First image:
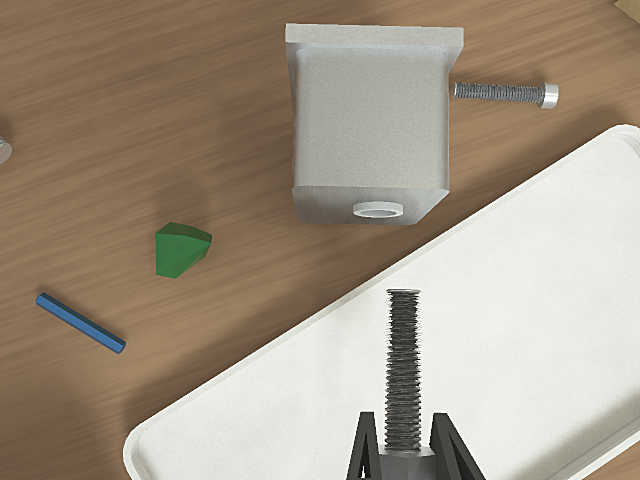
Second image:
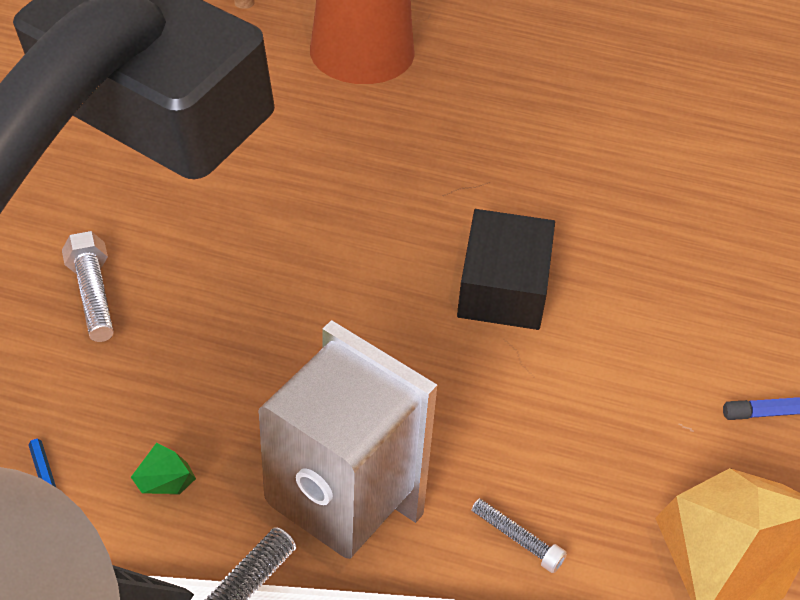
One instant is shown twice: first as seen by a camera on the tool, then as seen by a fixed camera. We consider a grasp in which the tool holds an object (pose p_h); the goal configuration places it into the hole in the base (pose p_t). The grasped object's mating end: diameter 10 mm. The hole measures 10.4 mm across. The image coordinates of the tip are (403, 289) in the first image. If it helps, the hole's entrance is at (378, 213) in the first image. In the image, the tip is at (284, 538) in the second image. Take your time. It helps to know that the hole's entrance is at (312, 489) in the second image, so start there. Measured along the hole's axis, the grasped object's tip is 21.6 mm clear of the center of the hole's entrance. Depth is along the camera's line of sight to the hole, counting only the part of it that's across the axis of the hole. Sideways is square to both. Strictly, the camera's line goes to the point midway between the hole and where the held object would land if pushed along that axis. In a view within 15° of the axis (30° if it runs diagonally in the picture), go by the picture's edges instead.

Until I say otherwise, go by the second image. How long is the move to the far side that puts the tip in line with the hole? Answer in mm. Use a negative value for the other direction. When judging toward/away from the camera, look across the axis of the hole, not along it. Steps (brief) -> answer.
The second image: tip at (284, 538), hole at (312, 489)
The first image: tip at (403, 289), hole at (378, 213)
Let g be the gap along the axis, d the offset away from the second image's camera, and s the offset to the right in the second image
s ≈ 4.5 mm
In the second image it looks 16.8 mm out along the axis: 0.91 g + 0.42 d = 16.8
In the first image it looks 7.1 mm across the axis (right is positive): -0.48 d + 0.88 s = 7.1
Solving: g = 21.5 mm, d = -6.5 mm
Final answer: 6.5
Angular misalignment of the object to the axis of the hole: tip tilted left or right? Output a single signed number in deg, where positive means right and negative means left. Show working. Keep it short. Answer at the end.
Tip at (284, 538)
20 mm back along its center line: (241, 583)
If it were straight, that would be at (241, 583)
The difference has a component of 0.1 px left
At about 3.31 px/mm, that's 0.1 / 3.31 = 0.0 mm
Its back end leans asin(0.0 / 20) = 0° that way
Final answer: 0
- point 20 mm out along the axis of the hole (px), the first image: (377, 284)
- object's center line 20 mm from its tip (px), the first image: (403, 364)
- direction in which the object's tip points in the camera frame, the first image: [0.02, -0.99, 0.12]
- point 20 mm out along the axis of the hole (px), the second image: (271, 530)
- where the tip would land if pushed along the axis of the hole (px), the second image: (328, 492)
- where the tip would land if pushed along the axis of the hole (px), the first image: (404, 211)
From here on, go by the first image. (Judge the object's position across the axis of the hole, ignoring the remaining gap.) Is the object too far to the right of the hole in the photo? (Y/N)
Y
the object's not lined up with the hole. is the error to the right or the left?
to the right
